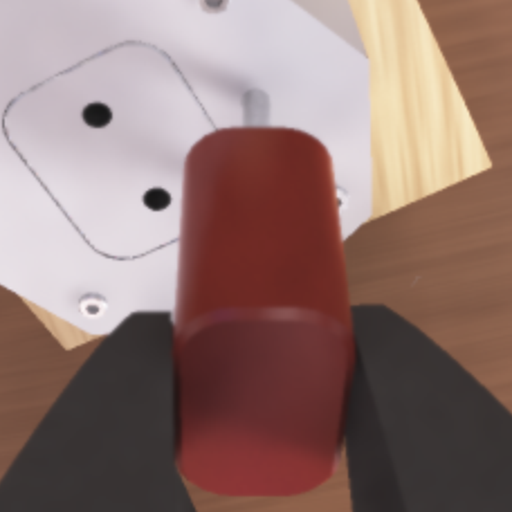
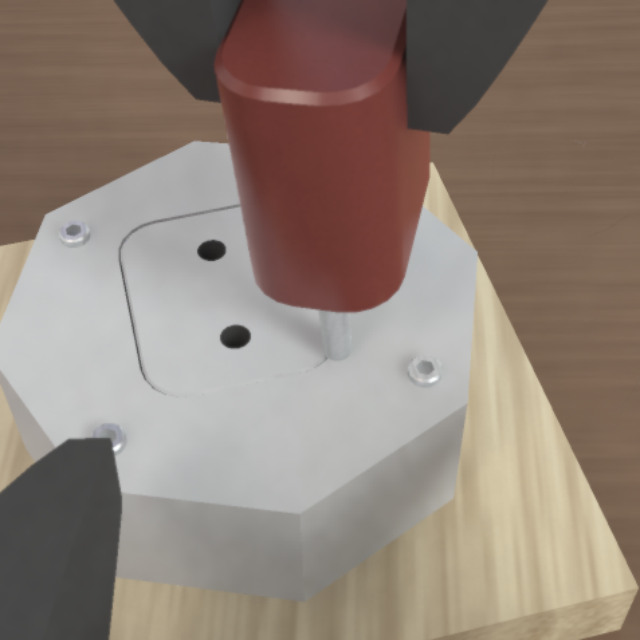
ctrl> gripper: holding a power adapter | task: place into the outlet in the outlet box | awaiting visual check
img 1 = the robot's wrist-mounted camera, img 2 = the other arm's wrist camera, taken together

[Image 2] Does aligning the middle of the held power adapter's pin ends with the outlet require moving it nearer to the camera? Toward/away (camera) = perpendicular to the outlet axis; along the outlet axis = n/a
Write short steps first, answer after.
Image 2: tip at (351, 303), outlet at (223, 292)
Image 1: tip at (254, 148), outlet at (127, 158)
Let g be the gap along the axis, d the offset away from image 2's camera, and s the offset to the right in image 2
s ≈ 20.1 mm
In image 2 it looks -4.3 mm out along the axis: 0.66 g + 0.75 d - 0.06 s = -4.3
In image 1 it looks -2.4 mm out along the axis: 0.56 g - 0.77 d - 0.31 s = -2.4
Solving: g = 0.5 mm, d = -4.6 mm
Final answer: No
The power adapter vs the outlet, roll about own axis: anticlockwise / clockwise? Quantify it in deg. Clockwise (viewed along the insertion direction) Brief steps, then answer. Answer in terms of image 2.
Across its tip, its midline runs from (338, 302) to (364, 305)
Matched to the outlet, that would run from (338, 307) to (364, 300)
So it's rolled about 28° clockwise
Final answer: 28° clockwise
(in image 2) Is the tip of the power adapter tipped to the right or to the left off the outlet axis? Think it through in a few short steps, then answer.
Tip at (351, 303)
50 mm back along its center line: (329, 42)
If it were straight, that would be at (353, 38)
The difference has a component of 25.2 px to the left
At about 8.19 px/mm, that's 25.2 / 8.19 = 3.1 mm
Its tail end leans asin(3.1 / 50) = 4° that way, so its tip points to the right
Final answer: Right
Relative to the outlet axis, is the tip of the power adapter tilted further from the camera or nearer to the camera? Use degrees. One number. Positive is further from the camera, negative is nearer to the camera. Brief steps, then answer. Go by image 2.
Tip at (351, 303)
50 mm back along its center line: (329, 42)
If it were straight, that would be at (353, 38)
The difference has a component of 2.6 px nearer to the camera
At about 4.99 px/mm, that's 2.6 / 4.99 = 0.5 mm
Its tail end leans asin(0.5 / 50) = 1° that way, so its tip points further from the camera
Final answer: 1
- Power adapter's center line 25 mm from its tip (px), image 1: (257, 249)
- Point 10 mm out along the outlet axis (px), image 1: (126, 194)
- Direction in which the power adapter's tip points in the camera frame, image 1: [0.06, -0.62, 0.78]
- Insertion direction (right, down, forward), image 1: [0.01, -0.60, 0.80]
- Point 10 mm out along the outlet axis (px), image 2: (217, 249)
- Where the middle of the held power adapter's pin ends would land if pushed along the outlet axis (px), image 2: (351, 306)
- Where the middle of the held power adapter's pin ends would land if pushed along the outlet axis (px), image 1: (254, 146)
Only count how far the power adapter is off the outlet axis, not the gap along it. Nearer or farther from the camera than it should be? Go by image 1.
nearer
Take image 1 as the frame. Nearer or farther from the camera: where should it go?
farther
